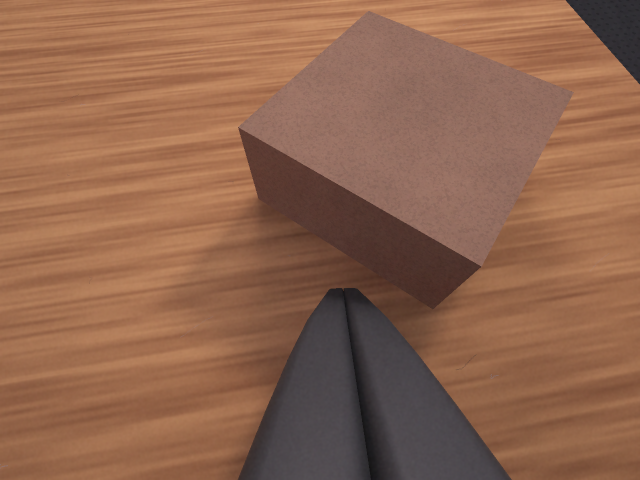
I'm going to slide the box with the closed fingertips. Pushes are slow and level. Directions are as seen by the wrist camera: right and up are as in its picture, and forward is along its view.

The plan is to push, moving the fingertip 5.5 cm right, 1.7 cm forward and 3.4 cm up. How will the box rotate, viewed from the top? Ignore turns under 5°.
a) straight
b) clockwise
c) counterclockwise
c
